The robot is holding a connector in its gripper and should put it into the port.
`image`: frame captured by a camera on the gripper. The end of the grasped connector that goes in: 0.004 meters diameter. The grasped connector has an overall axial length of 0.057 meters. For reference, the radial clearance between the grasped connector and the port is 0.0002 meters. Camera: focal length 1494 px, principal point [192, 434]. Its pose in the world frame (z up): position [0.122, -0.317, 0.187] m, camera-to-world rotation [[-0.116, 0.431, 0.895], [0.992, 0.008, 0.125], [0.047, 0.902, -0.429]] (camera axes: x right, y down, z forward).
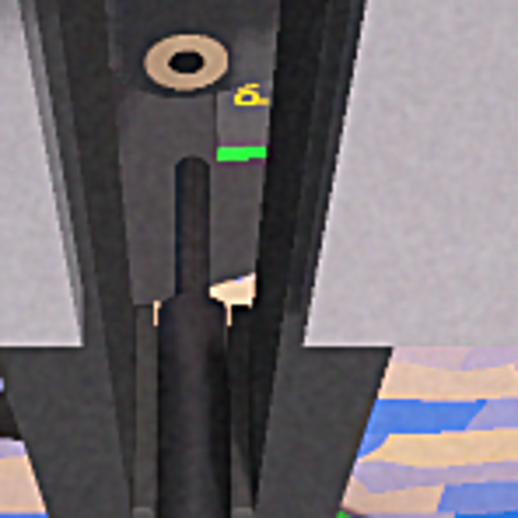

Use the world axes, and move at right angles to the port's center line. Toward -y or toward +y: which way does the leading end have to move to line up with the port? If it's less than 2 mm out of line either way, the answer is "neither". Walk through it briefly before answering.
Move to the right ≈ 0.0 mm, along [-0.15, 0.99, 0.00]
Move further from the camera ≈ 0.0 mm, along [0.99, 0.15, 0.00]
y: 0.0 × 0.99 + 0.0 × 0.15 = 0.0 mm
Answer: neither
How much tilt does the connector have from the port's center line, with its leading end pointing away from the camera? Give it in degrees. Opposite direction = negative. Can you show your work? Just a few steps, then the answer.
If it were straight, the connector would be seen about 54° from end-on
It's seen about 61° from end-on
Its rear end leans 61 - 54 = 7° further from the camera, so its leading end points nearer to the camera
Answer: -7
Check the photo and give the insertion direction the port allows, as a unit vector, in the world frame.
[0.00, 0.00, -1.00]
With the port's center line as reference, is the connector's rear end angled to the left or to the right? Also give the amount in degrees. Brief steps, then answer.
Leading end at [192, 162]
30 mm back along its center line: [192, 411]
If it were straight, that would be at [205, 398]
The difference has a component of 14.2 px to the left
At about 9.48 px/mm, that's 14.2 / 9.48 = 1.5 mm
Its rear end leans asin(1.5 / 30) = 3° that way, so its leading end points to the right
Answer: 3° left
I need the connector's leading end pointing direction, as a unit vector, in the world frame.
[-0.12, 0.03, -0.99]
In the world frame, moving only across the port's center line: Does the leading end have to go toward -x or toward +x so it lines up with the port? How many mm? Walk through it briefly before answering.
Move to the right ≈ 0.0 mm, along [-0.15, 0.99, 0.00]
Move further from the camera ≈ 0.0 mm, along [0.99, 0.15, 0.00]
x: 0.0 × -0.15 + 0.0 × 0.99 = 0.0 mm
Answer: 0.0 mm
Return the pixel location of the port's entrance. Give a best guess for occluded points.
[186, 62]
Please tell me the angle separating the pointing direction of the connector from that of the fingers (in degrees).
90
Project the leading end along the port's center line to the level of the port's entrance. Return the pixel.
[186, 62]
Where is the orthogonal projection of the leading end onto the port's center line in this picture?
[192, 161]
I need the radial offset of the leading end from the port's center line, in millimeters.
0.0
